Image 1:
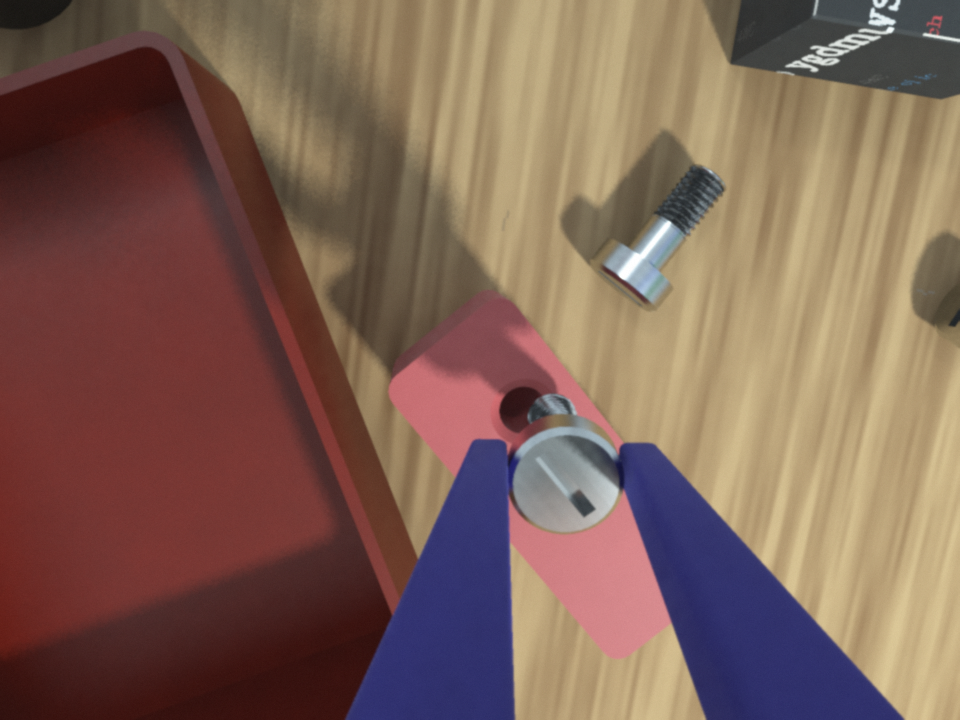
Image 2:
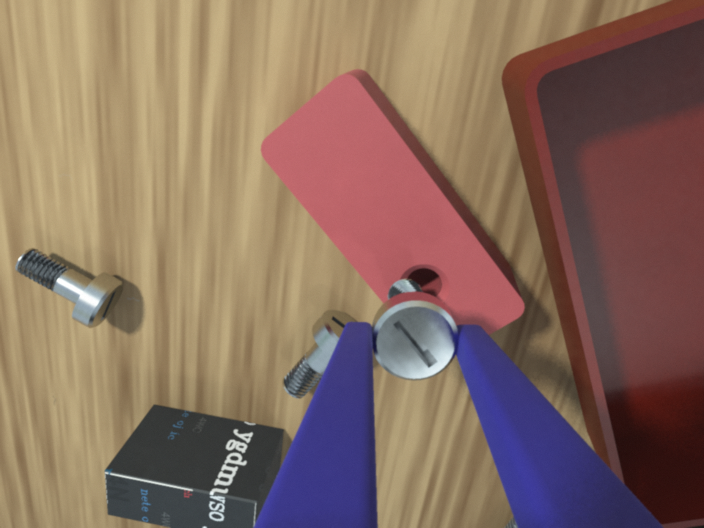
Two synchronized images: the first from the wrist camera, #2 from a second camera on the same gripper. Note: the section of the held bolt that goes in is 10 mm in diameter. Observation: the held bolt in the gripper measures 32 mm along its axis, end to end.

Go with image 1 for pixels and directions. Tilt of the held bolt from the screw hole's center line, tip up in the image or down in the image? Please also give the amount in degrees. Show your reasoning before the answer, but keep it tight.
Tip at (552, 415)
30 mm back along its center line: (565, 479)
If it were straight, that would be at (584, 459)
The difference has a component of 20.9 px down in the image
At about 5.95 px/mm, that's 20.9 / 5.95 = 3.5 mm
Its rear end leans asin(3.5 / 30) = 7° that way, so its tip points up in the image
=> Up, 7°

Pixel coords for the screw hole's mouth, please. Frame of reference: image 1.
(524, 412)

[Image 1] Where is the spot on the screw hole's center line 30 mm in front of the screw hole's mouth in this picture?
(548, 453)

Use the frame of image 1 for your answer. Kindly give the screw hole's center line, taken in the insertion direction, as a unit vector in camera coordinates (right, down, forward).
[-0.08, -0.16, 0.98]

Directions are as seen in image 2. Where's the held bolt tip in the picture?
(405, 295)

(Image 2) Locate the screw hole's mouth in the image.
(423, 287)

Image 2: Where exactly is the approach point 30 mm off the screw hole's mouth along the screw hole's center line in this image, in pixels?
(423, 342)

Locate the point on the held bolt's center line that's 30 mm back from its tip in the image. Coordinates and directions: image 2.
(415, 339)

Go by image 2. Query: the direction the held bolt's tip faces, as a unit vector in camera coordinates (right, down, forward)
[0.02, -0.27, 0.96]

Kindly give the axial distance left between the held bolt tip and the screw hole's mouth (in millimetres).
4.8 mm

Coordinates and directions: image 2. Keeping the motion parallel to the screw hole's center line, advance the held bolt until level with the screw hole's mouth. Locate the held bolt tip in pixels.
(405, 287)

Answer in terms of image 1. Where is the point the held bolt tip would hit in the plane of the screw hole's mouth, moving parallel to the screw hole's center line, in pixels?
(548, 410)

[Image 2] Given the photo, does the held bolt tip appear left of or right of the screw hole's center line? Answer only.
Left

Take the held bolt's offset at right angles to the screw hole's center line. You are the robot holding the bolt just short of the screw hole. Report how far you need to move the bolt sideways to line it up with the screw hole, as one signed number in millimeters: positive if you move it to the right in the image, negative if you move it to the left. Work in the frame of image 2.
+5.0 mm
